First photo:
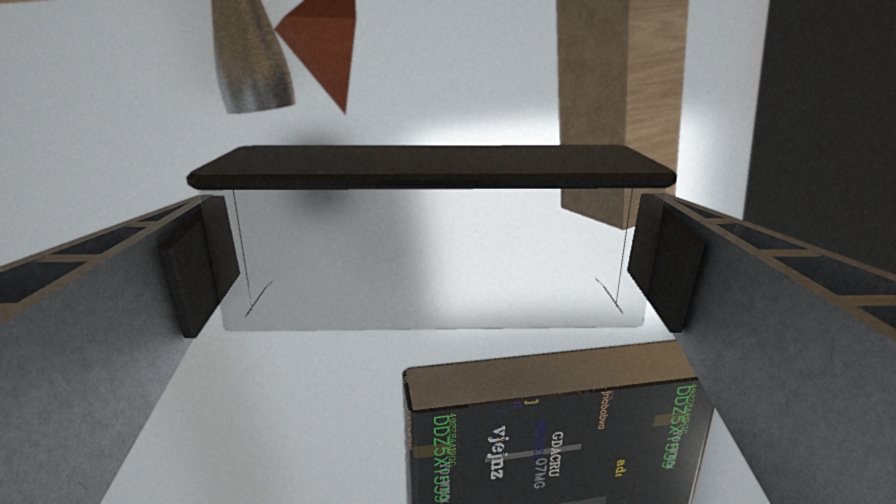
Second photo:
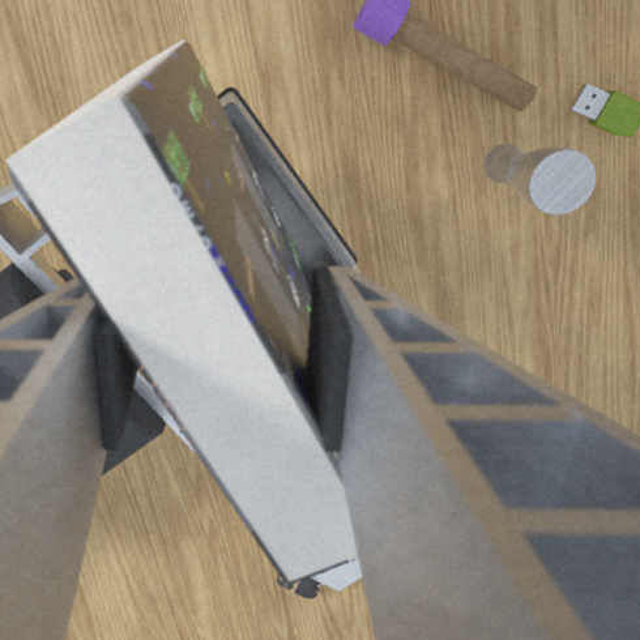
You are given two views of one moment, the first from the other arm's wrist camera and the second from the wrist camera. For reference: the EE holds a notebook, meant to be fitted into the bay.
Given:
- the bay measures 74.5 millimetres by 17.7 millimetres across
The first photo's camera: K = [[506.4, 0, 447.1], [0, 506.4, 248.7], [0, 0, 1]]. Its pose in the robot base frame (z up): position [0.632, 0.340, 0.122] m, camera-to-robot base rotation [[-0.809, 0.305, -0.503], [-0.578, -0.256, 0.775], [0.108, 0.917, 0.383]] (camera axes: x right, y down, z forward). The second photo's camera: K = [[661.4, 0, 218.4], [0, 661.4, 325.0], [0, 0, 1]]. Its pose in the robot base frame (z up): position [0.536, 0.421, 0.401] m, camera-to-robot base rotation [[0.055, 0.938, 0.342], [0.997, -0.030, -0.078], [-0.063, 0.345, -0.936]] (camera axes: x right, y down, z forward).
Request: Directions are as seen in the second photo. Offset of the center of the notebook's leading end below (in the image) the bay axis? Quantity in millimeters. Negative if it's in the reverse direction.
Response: -23.1
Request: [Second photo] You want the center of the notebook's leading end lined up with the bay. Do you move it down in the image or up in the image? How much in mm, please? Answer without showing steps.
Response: Down, 23.1 mm
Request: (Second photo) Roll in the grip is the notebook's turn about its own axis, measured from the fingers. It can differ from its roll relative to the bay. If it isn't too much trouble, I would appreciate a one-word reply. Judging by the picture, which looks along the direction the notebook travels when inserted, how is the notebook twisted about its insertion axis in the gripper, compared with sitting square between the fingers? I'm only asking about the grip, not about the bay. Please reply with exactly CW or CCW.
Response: CCW
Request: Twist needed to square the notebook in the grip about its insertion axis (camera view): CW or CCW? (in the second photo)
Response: CW
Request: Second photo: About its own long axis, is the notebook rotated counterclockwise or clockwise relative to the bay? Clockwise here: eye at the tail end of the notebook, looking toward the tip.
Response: Clockwise
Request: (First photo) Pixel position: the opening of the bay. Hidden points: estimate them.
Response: (435, 299)
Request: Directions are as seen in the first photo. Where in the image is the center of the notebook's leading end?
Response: (562, 371)
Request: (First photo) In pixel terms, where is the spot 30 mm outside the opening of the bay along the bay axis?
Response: (436, 411)
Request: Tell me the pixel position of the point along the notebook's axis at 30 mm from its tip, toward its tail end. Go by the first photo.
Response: (552, 470)
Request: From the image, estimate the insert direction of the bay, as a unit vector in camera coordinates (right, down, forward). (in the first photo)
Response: [0.00, -0.93, -0.37]
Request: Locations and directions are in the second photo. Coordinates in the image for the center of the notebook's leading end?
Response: (223, 167)
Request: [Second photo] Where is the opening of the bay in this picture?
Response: (275, 222)
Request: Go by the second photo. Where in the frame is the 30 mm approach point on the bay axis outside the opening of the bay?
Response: (282, 251)
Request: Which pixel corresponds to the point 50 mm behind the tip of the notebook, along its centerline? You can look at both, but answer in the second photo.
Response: (222, 214)
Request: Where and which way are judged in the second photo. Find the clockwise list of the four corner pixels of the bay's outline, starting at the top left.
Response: (187, 151), (230, 117), (354, 288), (314, 315)
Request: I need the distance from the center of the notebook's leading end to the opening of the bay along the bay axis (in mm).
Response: 18.8 mm
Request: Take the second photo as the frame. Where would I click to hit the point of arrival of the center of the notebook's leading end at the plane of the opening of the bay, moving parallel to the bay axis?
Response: (223, 154)
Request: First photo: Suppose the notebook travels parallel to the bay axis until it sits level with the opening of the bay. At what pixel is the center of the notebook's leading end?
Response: (570, 299)
